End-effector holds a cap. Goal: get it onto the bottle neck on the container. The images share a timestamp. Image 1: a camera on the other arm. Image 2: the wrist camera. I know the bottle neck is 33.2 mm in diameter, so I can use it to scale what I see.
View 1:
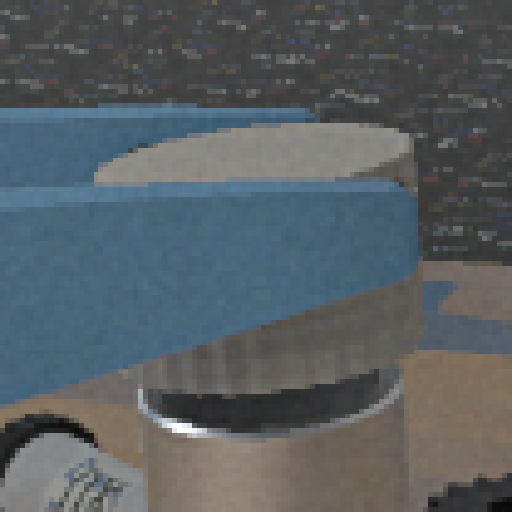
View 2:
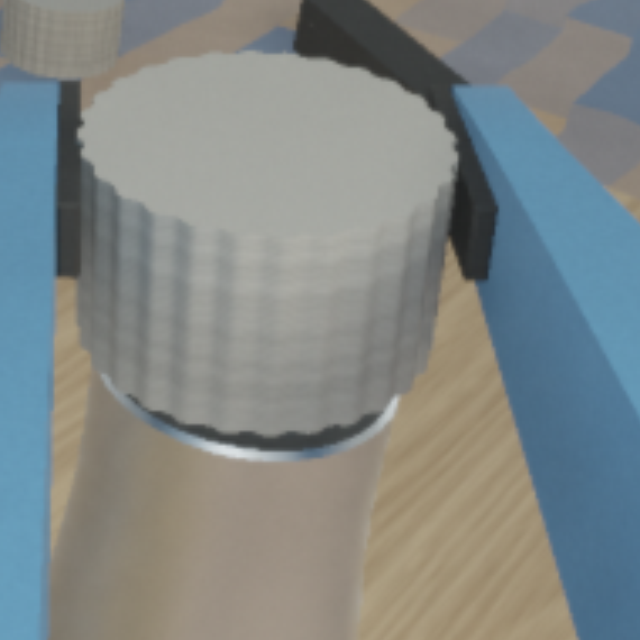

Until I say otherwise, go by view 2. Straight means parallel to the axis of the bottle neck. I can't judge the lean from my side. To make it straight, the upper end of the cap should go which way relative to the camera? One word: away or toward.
away
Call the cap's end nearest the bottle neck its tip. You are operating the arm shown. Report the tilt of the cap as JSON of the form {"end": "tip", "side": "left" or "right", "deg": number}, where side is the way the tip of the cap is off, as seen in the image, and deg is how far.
{"end": "tip", "side": "right", "deg": 5}
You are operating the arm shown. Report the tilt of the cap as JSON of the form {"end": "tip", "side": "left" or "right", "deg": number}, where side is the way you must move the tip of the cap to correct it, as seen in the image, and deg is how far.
{"end": "tip", "side": "left", "deg": 5}
